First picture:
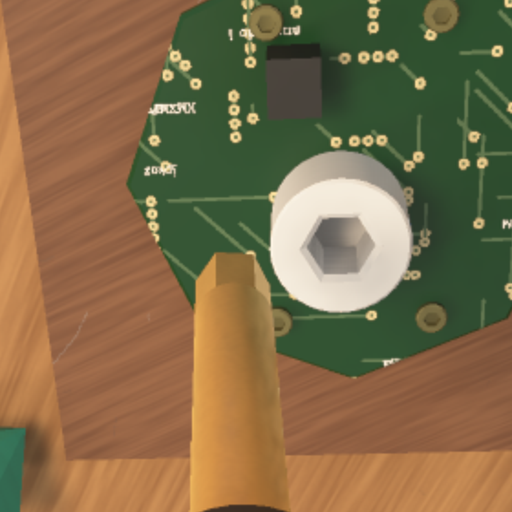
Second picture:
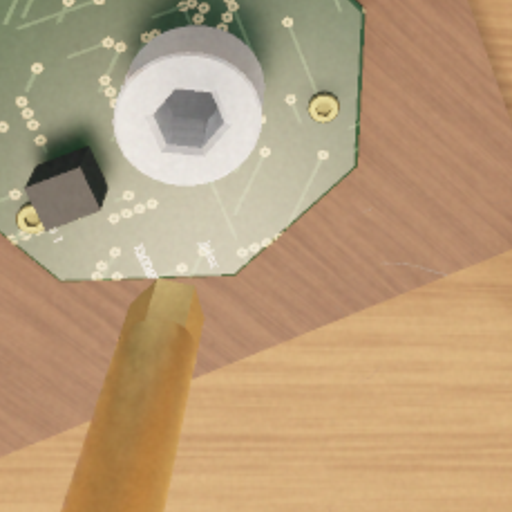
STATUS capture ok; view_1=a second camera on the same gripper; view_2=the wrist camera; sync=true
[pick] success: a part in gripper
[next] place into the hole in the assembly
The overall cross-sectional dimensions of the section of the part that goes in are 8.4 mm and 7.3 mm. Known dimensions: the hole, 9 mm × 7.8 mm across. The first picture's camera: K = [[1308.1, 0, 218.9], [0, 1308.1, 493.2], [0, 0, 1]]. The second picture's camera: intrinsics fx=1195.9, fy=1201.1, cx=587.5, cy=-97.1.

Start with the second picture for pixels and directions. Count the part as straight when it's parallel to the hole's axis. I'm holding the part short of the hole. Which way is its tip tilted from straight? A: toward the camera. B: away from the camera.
B

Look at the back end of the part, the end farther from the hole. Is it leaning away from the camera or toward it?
Toward it

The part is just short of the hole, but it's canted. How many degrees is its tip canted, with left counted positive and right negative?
-2°

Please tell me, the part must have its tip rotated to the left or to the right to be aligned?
To the left.

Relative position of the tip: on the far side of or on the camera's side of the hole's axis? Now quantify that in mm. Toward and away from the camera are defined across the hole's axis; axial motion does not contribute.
Far side, 13.8 mm

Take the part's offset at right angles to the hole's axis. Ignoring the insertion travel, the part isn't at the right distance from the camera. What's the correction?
Bring it closer to the camera.

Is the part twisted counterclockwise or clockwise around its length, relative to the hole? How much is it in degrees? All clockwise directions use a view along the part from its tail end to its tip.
Clockwise, 6°

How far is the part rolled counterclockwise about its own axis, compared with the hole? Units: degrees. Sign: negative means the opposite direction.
-6
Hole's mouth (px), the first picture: (341, 248)
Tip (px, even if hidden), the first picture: (232, 281)
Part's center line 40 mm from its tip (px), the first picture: (238, 463)
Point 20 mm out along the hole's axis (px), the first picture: (345, 314)
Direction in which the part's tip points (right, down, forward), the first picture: [0.00, -0.54, 0.84]
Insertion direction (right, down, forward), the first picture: [0.05, -0.54, 0.84]
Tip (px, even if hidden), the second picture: (168, 309)
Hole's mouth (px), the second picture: (188, 120)
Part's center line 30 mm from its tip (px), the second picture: (123, 472)
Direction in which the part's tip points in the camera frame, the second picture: [-0.20, -0.17, 0.96]
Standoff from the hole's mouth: 21.7 mm
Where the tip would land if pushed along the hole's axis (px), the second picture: (186, 220)
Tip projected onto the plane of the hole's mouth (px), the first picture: (240, 212)

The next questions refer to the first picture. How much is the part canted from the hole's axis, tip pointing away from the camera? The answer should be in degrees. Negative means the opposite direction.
0

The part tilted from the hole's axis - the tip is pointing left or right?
Left

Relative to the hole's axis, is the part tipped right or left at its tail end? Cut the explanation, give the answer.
Right
